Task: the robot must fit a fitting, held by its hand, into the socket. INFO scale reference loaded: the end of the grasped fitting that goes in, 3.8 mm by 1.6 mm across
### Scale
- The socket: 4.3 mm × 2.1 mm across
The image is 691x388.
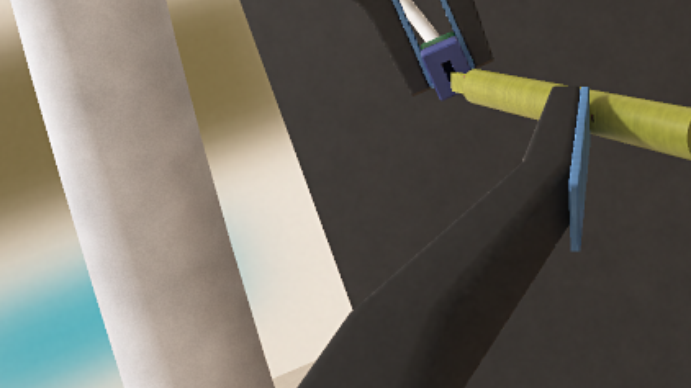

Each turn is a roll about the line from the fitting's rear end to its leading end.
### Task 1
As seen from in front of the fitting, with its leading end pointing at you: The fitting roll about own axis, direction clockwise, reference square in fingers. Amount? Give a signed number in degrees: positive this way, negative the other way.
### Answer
3
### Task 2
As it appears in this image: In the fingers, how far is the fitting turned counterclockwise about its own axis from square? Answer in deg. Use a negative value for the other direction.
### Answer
3
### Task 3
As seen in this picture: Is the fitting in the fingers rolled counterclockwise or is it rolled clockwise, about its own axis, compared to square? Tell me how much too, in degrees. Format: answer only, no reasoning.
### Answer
Counterclockwise, 3°
